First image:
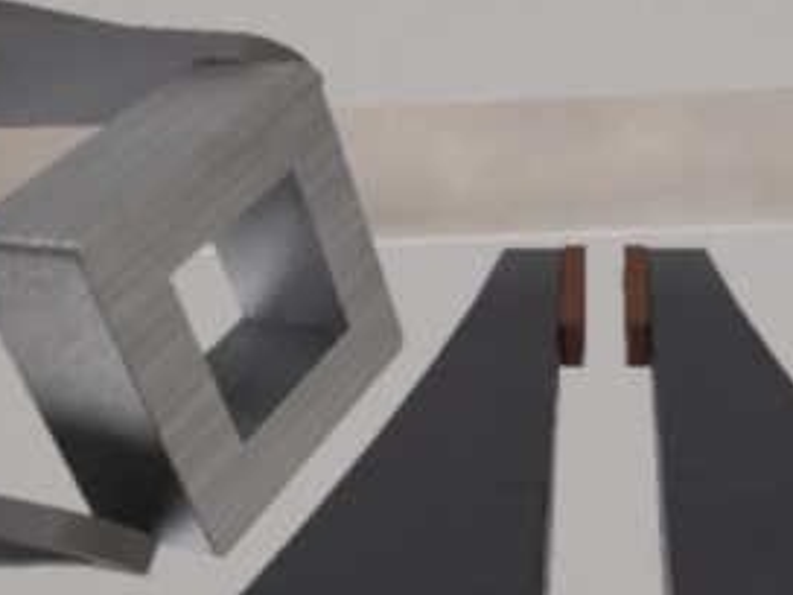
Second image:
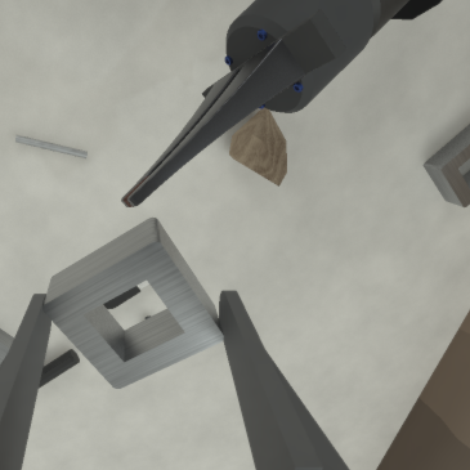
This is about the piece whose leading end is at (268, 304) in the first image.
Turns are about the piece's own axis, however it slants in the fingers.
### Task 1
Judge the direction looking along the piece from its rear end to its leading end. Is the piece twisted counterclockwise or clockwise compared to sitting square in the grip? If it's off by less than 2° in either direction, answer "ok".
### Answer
counterclockwise

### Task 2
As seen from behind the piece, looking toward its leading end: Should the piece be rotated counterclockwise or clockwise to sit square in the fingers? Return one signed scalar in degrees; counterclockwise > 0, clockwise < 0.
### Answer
-32

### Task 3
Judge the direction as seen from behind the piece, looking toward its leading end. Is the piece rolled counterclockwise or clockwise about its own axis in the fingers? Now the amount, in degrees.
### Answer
32° counterclockwise
